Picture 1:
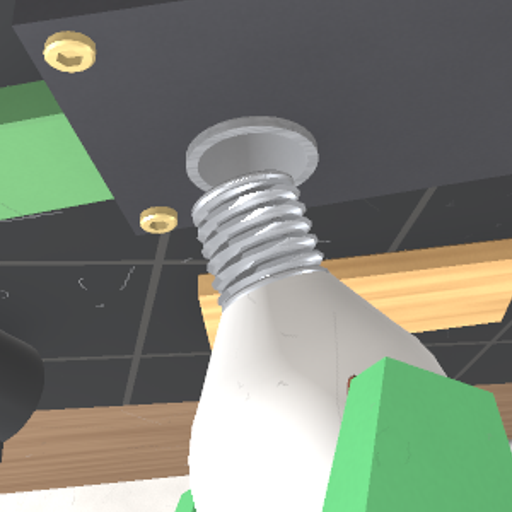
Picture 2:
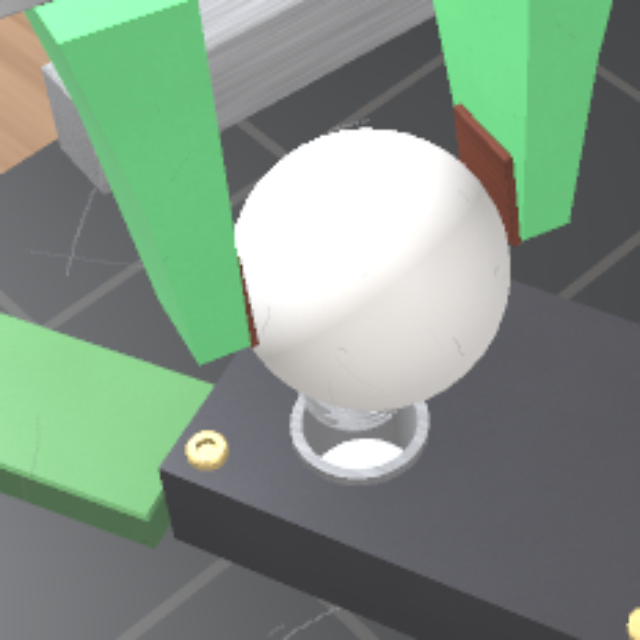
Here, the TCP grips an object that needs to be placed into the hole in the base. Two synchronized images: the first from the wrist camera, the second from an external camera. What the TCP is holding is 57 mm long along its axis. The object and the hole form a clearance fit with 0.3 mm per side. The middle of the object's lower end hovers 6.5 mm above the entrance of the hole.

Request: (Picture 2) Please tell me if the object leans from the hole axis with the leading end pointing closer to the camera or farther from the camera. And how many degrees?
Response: 15.3 degrees farther
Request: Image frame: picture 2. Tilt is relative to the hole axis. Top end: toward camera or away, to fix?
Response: away
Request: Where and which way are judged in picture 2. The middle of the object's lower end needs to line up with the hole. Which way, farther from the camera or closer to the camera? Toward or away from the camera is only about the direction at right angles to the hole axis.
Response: closer
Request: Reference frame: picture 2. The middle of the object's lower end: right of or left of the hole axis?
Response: left
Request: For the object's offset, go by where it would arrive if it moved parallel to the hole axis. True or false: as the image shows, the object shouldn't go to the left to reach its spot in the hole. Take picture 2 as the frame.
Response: True
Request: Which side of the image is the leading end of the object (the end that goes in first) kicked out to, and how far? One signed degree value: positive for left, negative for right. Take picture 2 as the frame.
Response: 5.3°
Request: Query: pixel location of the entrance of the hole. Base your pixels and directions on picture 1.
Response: (253, 164)
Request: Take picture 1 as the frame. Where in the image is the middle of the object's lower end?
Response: (242, 195)
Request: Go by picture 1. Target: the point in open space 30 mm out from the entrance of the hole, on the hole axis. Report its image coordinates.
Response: (267, 344)
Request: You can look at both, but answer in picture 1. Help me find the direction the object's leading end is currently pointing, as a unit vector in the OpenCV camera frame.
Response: [-0.37, -0.82, 0.43]
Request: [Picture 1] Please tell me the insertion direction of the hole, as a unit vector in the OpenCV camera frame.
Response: [-0.16, -0.78, 0.61]
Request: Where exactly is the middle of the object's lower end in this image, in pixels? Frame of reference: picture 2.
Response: (352, 382)
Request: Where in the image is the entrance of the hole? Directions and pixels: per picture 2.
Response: (359, 421)
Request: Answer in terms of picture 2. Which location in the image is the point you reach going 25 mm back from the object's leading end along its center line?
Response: (363, 313)
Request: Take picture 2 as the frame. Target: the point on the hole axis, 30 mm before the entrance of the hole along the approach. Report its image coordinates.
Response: (349, 294)
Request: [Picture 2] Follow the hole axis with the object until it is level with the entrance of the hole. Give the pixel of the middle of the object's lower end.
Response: (354, 408)
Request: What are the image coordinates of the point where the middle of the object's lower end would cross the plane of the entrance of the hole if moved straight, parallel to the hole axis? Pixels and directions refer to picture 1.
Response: (240, 160)
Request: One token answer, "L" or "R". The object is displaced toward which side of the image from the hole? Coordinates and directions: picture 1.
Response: L
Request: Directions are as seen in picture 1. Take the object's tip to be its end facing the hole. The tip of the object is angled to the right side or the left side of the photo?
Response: It is angled to the left side.
